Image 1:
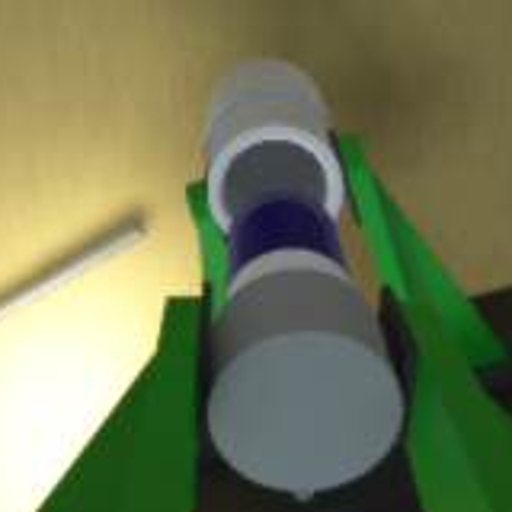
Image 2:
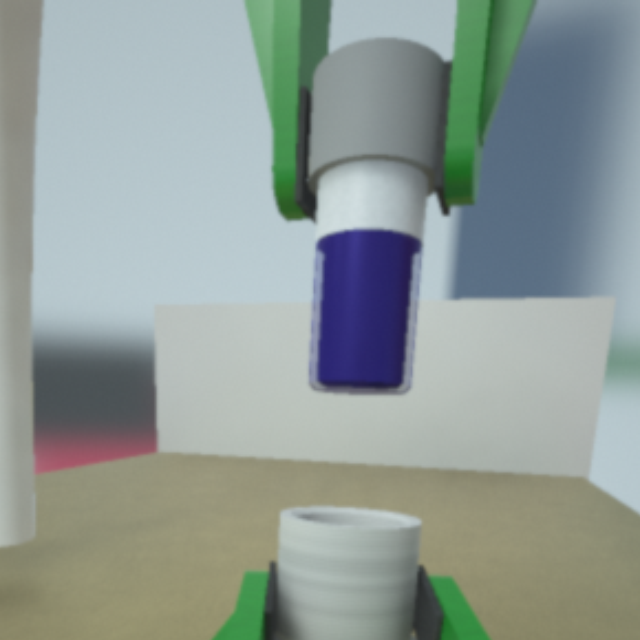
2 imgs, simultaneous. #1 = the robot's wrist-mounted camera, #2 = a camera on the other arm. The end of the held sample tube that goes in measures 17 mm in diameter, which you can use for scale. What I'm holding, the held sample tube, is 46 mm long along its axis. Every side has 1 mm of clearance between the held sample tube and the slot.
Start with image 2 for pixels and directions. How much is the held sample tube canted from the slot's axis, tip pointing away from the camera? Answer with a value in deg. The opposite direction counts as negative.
0

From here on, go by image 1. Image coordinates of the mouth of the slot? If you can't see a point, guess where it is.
(275, 191)

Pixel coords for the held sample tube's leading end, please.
(281, 238)

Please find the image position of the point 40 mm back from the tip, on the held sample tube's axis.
(300, 381)

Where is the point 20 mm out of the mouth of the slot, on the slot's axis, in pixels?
(281, 236)

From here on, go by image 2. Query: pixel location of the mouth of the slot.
(350, 516)

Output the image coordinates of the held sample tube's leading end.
(358, 391)

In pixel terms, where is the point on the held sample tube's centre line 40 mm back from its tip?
(376, 127)

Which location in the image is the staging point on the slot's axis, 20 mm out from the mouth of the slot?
(358, 398)

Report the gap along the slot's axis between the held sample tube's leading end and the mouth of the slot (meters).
0.021 m

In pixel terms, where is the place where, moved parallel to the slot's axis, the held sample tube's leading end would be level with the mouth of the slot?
(350, 516)

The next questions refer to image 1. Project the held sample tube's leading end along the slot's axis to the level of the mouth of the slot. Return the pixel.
(275, 191)
